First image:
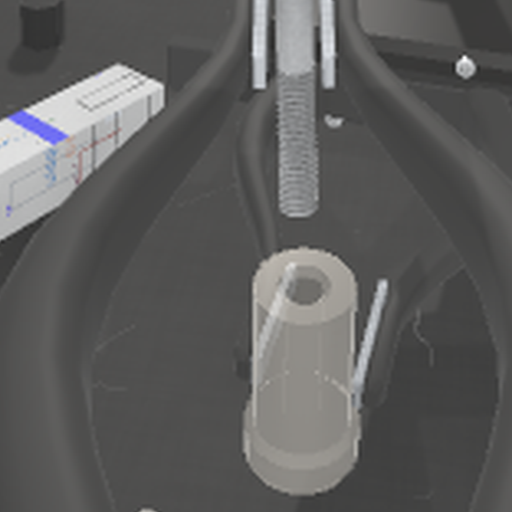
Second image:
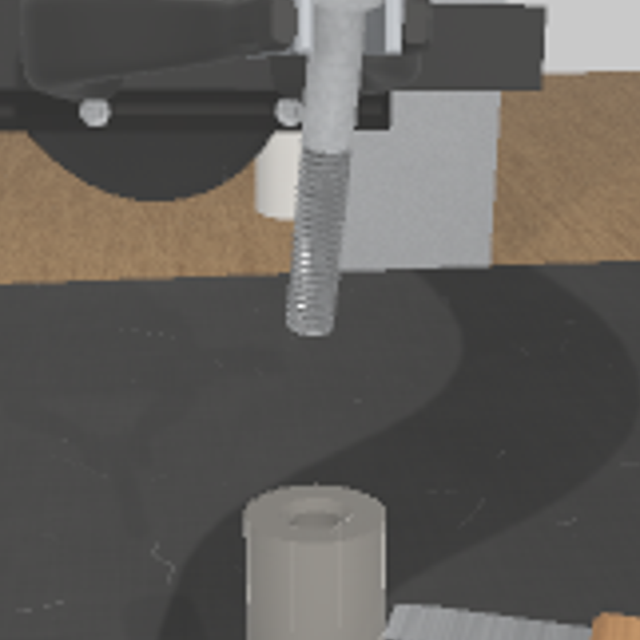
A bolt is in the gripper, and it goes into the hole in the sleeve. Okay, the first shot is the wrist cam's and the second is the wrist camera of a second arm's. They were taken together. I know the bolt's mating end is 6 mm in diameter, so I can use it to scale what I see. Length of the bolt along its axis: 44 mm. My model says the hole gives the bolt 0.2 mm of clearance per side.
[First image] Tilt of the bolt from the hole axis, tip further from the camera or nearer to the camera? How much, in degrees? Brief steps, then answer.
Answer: If it were straight, the bolt would be seen about 51° from end-on
It's seen about 64° from end-on
Its rear end leans 64 - 51 = 13° further from the camera, so its tip points nearer to the camera
Answer: nearer, 13°
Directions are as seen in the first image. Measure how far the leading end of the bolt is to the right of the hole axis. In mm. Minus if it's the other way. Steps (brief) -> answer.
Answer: Tip at (298, 208), hole at (304, 284)
Gap along the axis ≈ 21.9 mm
Pushed straight in, it lands at (296, 319)
Its miss has a component of 7.4 px to the left
Scale that way ≈ 5.98 px/mm
Offset = 7.4 / 5.98 = 1.2 mm
Answer: -1.2
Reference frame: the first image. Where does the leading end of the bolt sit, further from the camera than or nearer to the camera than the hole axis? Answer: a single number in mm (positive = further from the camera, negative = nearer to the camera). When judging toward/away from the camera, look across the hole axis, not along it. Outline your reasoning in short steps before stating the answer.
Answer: The first image: tip at (298, 208), hole at (304, 284)
The second image: tip at (309, 324), hole at (315, 512)
Let g be the gap along the axis, d the offset away from the first image's camera, and s the offset to the right in the first image
s ≈ -1.2 mm
In the first image it looks 10.9 mm out along the axis: 0.74 g + 0.67 d = 10.9
In the second image it looks 23.1 mm out along the axis: 0.91 g - 0.4 d - 0.1 s = 23.1
Solving: g = 21.8 mm, d = -7.8 mm
Answer: -7.8
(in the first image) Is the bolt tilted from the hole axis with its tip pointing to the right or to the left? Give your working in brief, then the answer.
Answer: Tip at (298, 208)
30 mm back along its center line: (294, 22)
If it were straight, that would be at (301, 40)
The difference has a component of 7.5 px to the left
At about 6.61 px/mm, that's 7.5 / 6.61 = 1.1 mm
Its rear end leans asin(1.1 / 30) = 2° that way, so its tip points to the right
Answer: right
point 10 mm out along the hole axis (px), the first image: (305, 236)
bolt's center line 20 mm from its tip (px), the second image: (324, 168)
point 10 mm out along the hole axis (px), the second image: (315, 437)
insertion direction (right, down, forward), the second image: [0.00, 0.90, 0.43]
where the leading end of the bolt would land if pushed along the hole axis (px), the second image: (310, 487)
